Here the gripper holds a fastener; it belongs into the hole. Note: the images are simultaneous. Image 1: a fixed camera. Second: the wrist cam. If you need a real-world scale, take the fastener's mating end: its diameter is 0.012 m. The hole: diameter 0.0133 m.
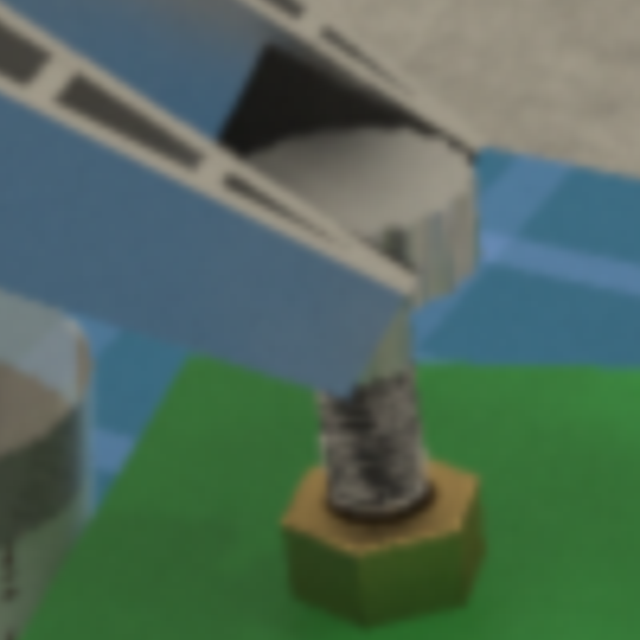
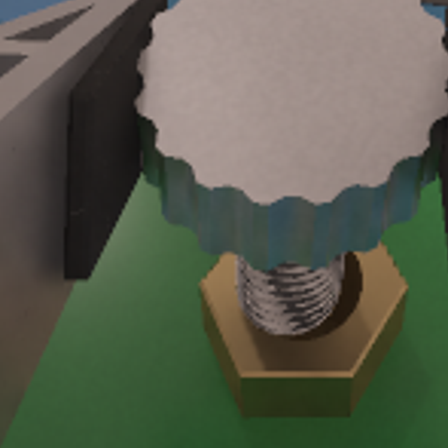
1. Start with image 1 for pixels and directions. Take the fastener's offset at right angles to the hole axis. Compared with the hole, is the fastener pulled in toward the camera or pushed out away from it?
Pushed out
